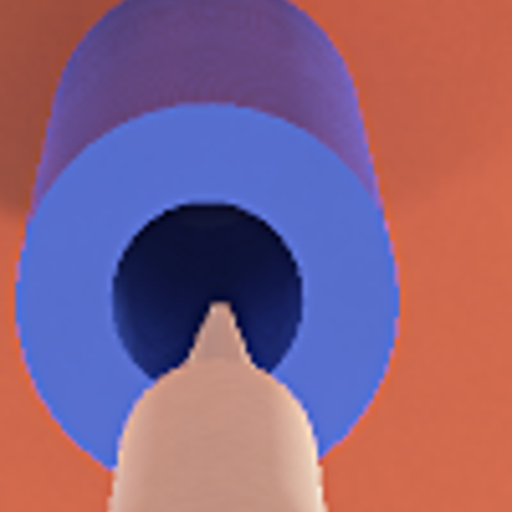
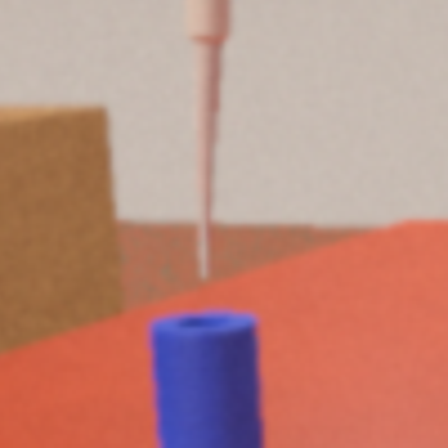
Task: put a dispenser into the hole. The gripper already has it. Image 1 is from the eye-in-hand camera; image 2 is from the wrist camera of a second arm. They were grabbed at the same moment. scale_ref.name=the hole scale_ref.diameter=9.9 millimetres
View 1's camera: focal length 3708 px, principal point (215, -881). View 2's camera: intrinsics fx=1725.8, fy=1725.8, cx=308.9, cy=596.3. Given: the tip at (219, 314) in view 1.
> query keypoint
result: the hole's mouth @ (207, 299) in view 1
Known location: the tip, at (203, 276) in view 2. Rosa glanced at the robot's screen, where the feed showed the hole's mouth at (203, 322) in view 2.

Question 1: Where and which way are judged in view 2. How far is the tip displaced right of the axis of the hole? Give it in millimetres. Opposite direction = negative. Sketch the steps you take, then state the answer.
Tip at (203, 276), hole at (203, 322)
Gap along the axis ≈ 8.5 mm
Pushed straight in, it lands at (206, 323)
Its miss has a component of 3.2 px right
Scale that way ≈ 5.49 px/mm
Offset = 3.2 / 5.49 = 0.6 mm
Final answer: 0.6
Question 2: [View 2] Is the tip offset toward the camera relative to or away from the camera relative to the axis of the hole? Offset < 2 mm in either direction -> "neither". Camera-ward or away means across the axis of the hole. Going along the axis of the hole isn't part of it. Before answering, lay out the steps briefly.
View 2: tip at (203, 276), hole at (203, 322)
View 1: tip at (219, 314), hole at (207, 299)
Let g be the gap along the axis, d the offset away from view 2's camera, and s the offset to the right in view 2
s ≈ 0.6 mm
In view 2 it looks 8.2 mm out along the axis: 0.98 g + 0.18 d = 8.2
In view 1 it looks 0.6 mm across the axis (right is positive): -0.79 d - 0.62 s = 0.6
Solving: g = 8.6 mm, d = -1.2 mm
Final answer: neither
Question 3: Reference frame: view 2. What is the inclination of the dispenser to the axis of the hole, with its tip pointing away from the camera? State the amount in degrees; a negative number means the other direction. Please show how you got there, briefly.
If it were straight, the dispenser would be seen about 81° from end-on
It's seen about 78° from end-on
Its back end leans 81 - 78 = 3° toward the camera, so its tip points away from the camera
Final answer: 3
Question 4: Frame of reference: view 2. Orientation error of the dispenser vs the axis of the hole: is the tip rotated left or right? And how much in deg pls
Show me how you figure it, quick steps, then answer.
Tip at (203, 276)
30 mm back along its center line: (207, 104)
If it were straight, that would be at (192, 103)
The difference has a component of 14.2 px right
At about 5.75 px/mm, that's 14.2 / 5.75 = 2.5 mm
Its back end leans asin(2.5 / 30) = 5° that way, so its tip points left
Final answer: Left, 5°
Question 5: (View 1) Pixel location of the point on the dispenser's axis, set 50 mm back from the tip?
(217, 504)
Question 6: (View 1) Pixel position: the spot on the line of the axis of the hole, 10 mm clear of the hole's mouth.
(207, 347)
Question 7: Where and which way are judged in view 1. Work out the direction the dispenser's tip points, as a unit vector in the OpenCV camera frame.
[0.00, 0.18, 0.98]
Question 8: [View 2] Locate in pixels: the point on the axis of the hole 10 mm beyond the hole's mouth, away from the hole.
(200, 267)
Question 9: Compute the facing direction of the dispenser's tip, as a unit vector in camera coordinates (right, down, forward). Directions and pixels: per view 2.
[-0.04, 0.92, 0.38]
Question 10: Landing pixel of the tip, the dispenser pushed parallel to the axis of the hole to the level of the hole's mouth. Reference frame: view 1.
(219, 274)
